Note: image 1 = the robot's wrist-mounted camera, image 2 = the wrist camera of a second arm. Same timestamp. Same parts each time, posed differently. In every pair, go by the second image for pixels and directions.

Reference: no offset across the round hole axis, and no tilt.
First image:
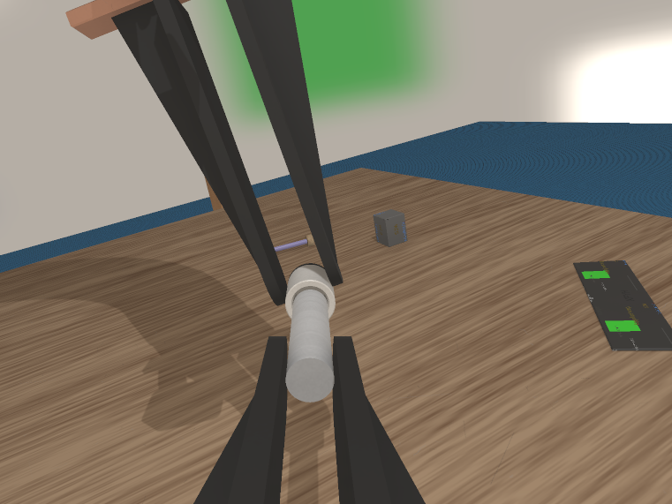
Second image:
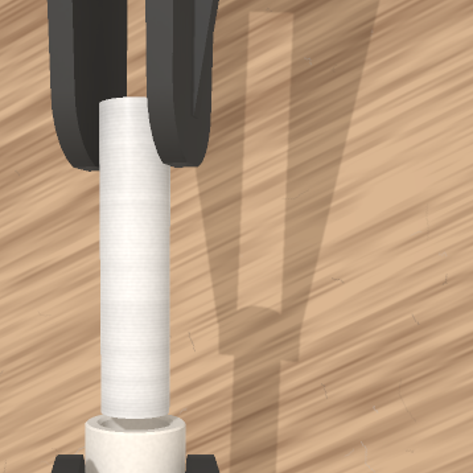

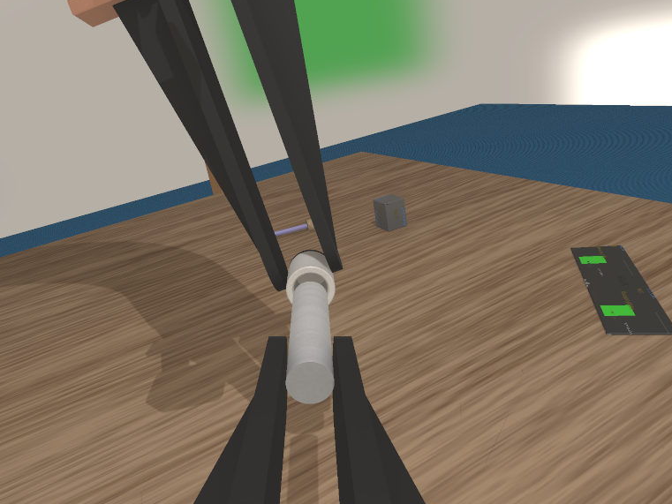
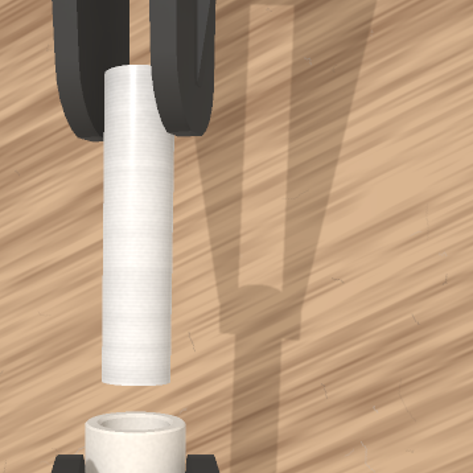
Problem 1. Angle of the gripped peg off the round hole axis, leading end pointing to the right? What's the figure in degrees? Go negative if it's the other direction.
-1

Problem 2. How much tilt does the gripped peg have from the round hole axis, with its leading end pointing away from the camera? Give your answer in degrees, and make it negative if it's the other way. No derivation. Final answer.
-2

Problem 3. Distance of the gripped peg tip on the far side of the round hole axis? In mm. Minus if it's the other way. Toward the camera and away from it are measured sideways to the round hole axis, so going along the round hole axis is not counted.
0

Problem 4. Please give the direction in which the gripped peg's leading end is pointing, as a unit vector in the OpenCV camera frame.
[-0.01, 1.00, 0.08]

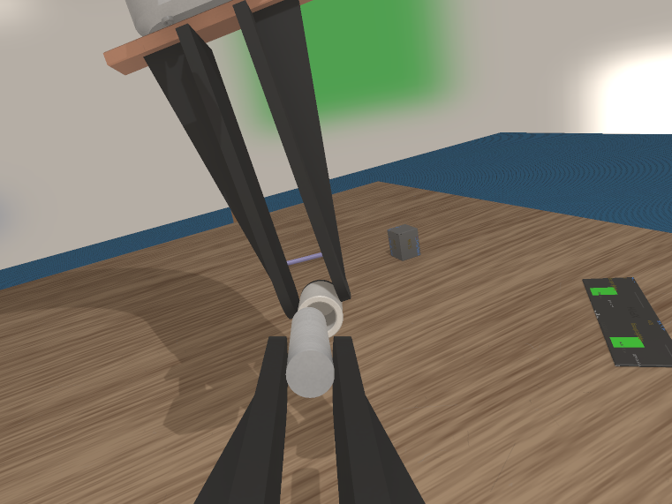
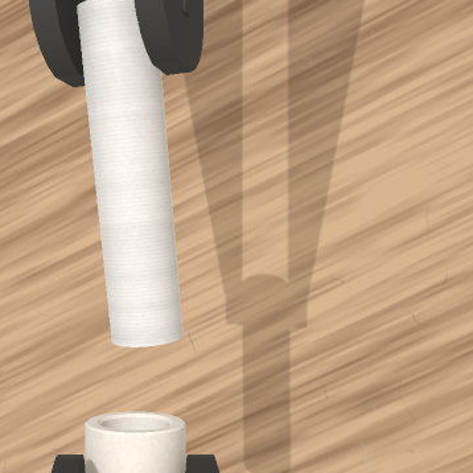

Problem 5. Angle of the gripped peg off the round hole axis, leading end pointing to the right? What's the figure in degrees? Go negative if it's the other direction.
5

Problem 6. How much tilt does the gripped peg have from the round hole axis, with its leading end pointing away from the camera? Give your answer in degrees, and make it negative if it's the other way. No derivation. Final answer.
6

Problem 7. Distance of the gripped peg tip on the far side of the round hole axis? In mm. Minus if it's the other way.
-5

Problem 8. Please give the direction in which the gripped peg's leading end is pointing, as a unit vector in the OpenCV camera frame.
[0.09, 0.97, 0.22]

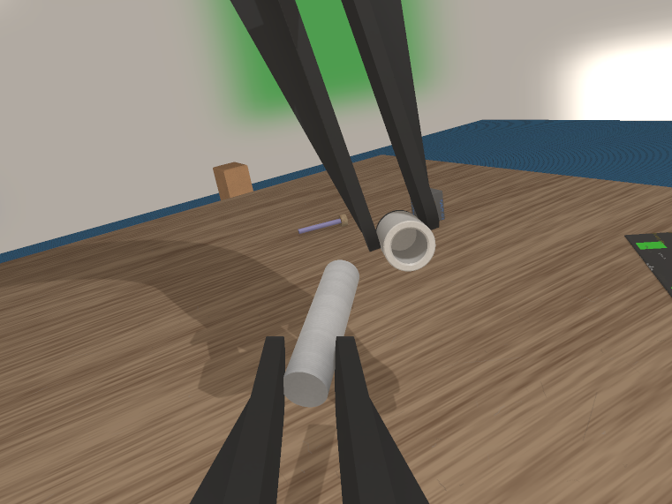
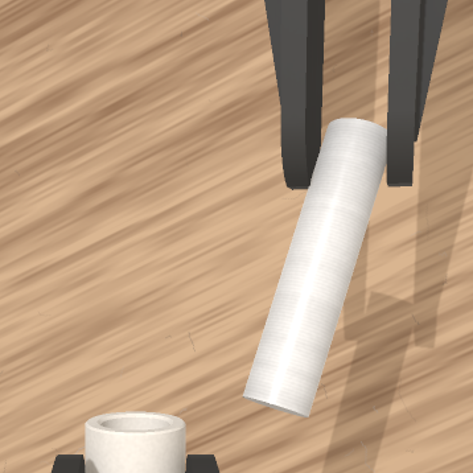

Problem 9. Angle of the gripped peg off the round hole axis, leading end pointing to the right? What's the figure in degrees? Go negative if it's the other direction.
-17

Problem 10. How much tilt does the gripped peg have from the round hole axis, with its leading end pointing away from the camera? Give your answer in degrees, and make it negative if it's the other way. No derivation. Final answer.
-13

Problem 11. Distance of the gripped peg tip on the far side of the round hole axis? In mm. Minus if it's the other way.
3

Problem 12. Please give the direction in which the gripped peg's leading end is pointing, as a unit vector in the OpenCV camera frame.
[-0.31, 0.95, -0.08]
